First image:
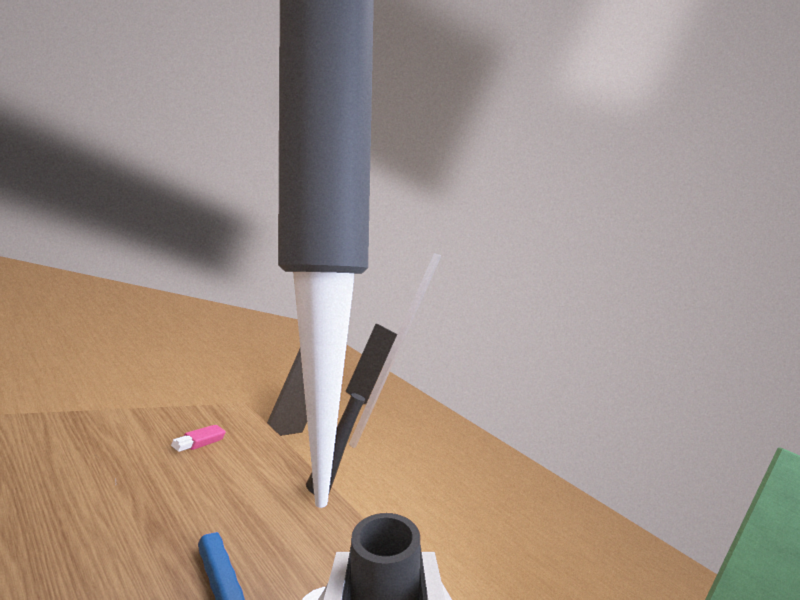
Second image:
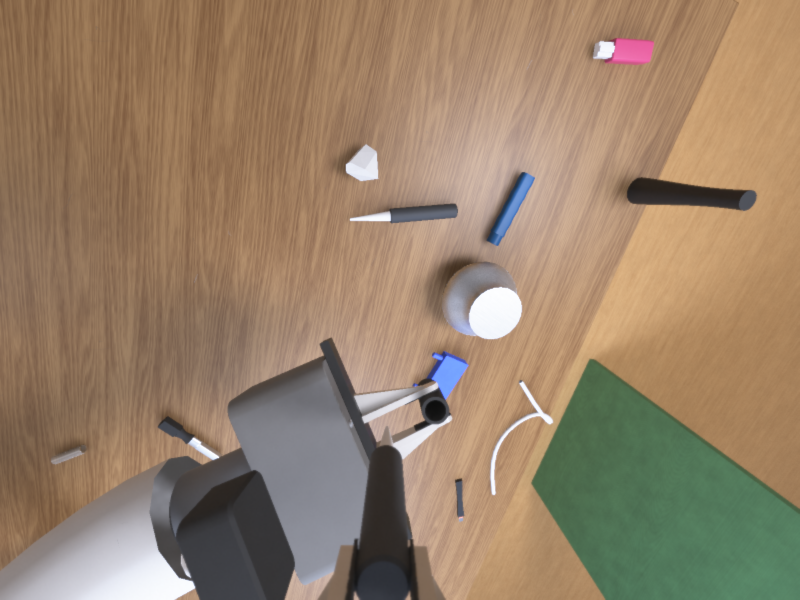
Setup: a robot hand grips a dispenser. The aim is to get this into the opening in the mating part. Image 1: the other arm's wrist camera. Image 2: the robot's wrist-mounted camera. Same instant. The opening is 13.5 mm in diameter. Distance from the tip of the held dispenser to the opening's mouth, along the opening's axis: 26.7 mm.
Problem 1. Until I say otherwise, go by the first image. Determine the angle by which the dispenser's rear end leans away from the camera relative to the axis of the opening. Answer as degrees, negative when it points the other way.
0.5
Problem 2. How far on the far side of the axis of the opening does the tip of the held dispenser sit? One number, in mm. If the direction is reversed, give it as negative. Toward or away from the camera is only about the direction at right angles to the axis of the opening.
-26.8
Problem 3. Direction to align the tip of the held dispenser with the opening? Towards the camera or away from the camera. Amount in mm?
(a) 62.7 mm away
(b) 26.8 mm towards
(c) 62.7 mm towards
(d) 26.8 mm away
d
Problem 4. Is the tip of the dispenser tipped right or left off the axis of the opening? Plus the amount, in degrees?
Left, 0.3°
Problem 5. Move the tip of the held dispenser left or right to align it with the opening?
Right
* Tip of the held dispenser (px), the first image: (321, 503)
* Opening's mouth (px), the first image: (386, 535)
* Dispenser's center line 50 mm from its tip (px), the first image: (325, 205)
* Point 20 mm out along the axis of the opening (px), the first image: (387, 459)
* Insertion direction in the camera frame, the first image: [-0.02, 1.00, 0.06]
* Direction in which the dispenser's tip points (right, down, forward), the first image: [-0.02, 1.00, 0.06]
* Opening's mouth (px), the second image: (435, 410)
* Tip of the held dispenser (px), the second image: (387, 427)
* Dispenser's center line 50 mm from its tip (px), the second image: (385, 472)
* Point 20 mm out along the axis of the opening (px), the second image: (439, 421)
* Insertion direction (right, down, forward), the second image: [-0.02, -0.01, 1.00]
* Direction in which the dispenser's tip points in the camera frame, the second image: [-0.03, -0.01, 1.00]
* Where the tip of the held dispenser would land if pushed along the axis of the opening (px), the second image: (387, 412)
